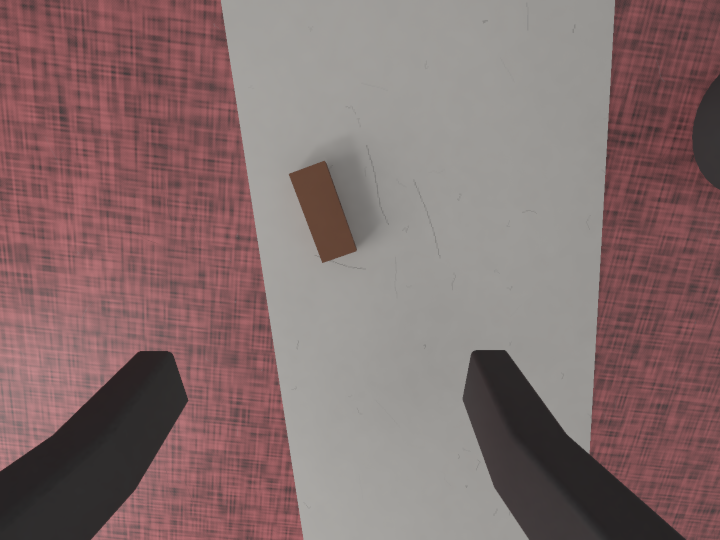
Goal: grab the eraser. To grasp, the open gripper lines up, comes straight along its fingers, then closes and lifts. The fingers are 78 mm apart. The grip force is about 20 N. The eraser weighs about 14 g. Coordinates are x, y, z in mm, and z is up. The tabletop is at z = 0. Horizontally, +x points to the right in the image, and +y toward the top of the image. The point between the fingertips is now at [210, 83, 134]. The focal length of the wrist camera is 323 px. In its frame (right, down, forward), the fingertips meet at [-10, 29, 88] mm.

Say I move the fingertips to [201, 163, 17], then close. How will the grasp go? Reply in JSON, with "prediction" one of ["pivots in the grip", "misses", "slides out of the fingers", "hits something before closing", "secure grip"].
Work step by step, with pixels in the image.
Open fingertips: [259, 146] and [393, 146]
Their height above the table: 17 mm
Way in: clear.
Between the pads: nothing. They close 2 mm short of it.
Answer: {"prediction": "misses"}
